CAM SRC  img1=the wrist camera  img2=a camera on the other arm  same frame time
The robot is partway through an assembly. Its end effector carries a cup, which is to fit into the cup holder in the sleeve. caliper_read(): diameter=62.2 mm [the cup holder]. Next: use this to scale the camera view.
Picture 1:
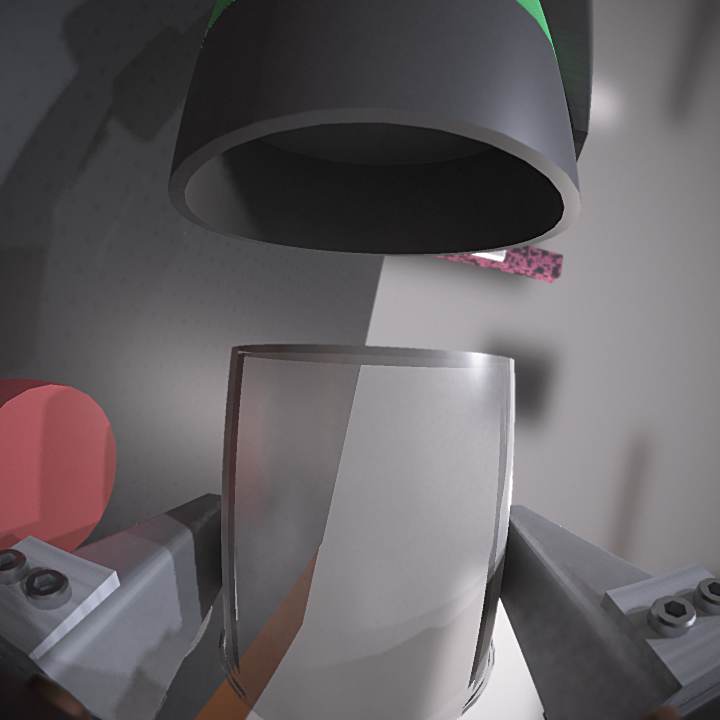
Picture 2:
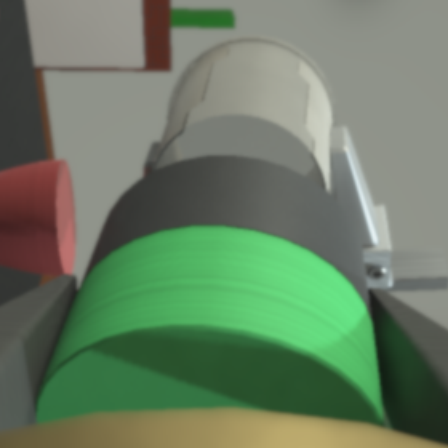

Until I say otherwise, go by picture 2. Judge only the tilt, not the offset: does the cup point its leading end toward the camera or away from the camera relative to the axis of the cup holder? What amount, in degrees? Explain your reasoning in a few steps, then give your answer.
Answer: Leading end at (236, 203)
50 mm back along its center line: (248, 136)
If it were straight, that would be at (247, 119)
The difference has a component of 16.7 px away from the camera
At about 2.74 px/mm, that's 16.7 / 2.74 = 6.1 mm
Its tail end leans asin(6.1 / 50) = 7° that way, so its leading end points toward the camera
Answer: Toward, 7°
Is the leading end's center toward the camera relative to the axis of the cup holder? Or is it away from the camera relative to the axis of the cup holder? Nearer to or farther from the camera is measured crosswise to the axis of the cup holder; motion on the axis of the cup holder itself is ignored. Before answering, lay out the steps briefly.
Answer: Picture 2: leading end at (236, 203), cup holder at (229, 273)
Picture 1: leading end at (372, 356), cup holder at (373, 218)
Let g be the gap along the axis, d the offset away from picture 2's camera, and s the offset to the right in picture 2
s ≈ -0.5 mm
In picture 2 it looks 19.4 mm out along the axis: 0.64 g - 0.76 d = 19.4
In picture 1 it looks 24.4 mm out along the axis: 0.96 g - 0.29 d - 0.07 s = 24.4
Solving: g = 23.7 mm, d = -5.6 mm
Answer: Toward
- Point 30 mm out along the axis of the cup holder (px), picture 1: (367, 394)
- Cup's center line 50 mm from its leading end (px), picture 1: (360, 599)
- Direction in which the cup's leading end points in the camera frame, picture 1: [0.05, -1.00, 0.04]
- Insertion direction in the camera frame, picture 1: [0.04, -1.00, -0.09]
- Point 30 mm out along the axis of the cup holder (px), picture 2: (237, 206)
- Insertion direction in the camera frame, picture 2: [-0.09, 0.68, -0.73]
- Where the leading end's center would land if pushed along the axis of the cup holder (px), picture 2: (229, 257)
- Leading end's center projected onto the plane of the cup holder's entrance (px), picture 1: (377, 226)
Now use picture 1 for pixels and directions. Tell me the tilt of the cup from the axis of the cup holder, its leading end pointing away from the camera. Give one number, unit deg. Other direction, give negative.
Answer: 7
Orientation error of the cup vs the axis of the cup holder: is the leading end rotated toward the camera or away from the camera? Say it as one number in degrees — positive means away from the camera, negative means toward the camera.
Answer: 7
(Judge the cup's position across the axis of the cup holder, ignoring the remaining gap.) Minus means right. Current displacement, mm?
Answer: -0.7 mm
